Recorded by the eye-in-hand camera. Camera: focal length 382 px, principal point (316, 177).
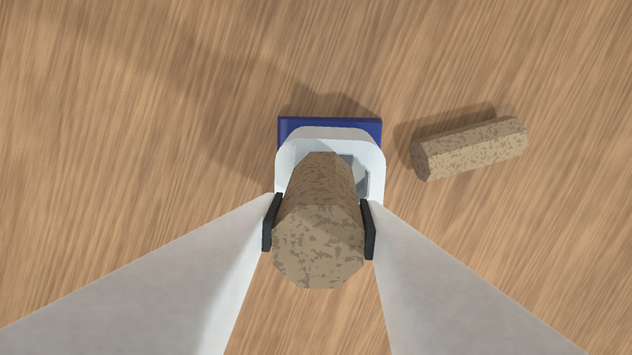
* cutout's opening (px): (338, 183)
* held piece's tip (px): (322, 179)
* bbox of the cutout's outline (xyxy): [309, 154, 368, 211]
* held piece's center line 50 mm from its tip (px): (319, 231)
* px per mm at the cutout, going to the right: 2.5
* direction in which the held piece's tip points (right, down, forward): [0.04, -0.28, 0.96]
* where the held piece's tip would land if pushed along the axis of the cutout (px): (322, 178)

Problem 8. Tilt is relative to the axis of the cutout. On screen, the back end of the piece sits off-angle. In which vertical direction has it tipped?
Down

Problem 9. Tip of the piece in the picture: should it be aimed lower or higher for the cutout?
lower

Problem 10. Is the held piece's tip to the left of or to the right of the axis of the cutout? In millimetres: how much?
left, 6.5 mm

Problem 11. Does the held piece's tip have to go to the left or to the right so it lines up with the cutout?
right

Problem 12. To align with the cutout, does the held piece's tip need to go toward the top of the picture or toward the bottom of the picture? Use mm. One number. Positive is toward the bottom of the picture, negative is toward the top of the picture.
2.0

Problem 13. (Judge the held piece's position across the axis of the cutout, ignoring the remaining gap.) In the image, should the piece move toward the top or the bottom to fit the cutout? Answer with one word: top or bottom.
bottom
